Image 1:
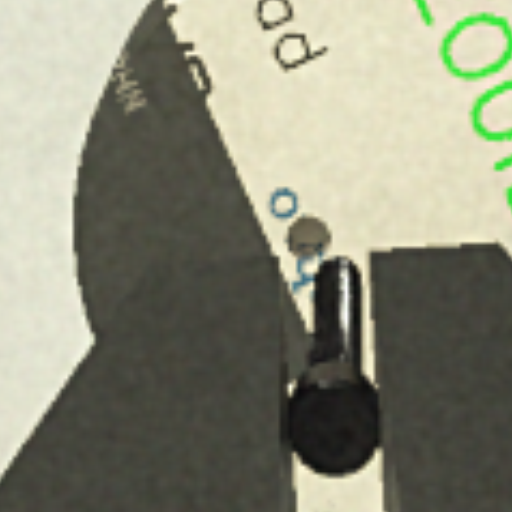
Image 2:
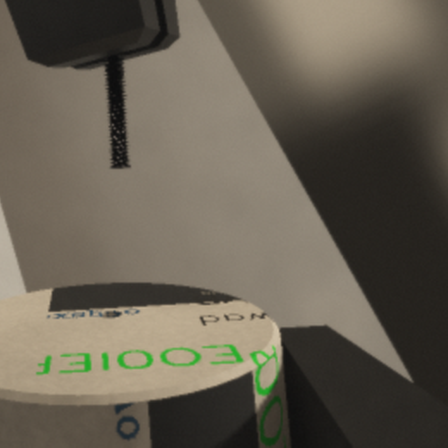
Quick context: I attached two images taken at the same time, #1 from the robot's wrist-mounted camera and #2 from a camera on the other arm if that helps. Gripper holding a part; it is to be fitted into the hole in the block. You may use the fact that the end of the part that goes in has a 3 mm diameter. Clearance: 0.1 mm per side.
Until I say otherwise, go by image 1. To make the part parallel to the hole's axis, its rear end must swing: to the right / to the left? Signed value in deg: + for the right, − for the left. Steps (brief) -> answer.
Tip at [338, 279]
20 mm back along its center line: [334, 422]
If it were straight, that would be at [351, 420]
The difference has a component of 16.8 px to the left
At about 20.43 px/mm, that's 16.8 / 20.43 = 0.8 mm
Its rear end leans asin(0.8 / 20) = 2° that way, so its tip points to the right
So: 2
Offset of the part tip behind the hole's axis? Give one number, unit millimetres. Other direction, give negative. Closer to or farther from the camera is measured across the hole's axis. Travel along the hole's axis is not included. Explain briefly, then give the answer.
Image 1: tip at [338, 279], hole at [308, 239]
Image 2: tip at [120, 168], hole at [110, 314]
Let g be the gap along the axis, d the offset away from image 1's camera, and s the offset to the right in image 1
s ≈ 1.8 mm
In image 1 it looks 2.3 mm out along the axis: 0.3 g + 0.95 d - 0.02 s = 2.3
In image 2 it looks 17.8 mm out along the axis: 0.96 g + 0.1 d - 0.26 s = 17.8
Solving: g = 19.4 mm, d = -3.7 mm
So: -3.7
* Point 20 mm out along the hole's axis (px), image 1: [313, 346]
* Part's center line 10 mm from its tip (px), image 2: [115, 92]
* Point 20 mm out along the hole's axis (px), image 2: [99, 162]
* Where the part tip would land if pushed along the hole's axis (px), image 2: [131, 319]
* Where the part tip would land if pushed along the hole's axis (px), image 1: [329, 186]
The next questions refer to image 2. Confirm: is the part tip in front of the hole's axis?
Yes
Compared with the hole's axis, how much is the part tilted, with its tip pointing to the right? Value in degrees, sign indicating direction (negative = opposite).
-1
